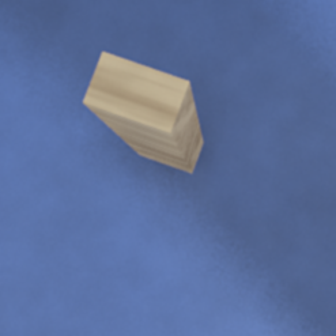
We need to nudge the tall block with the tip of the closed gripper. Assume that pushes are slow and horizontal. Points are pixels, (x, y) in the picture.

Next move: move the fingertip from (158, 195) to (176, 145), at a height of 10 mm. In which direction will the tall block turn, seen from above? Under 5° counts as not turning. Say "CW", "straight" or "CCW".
CCW
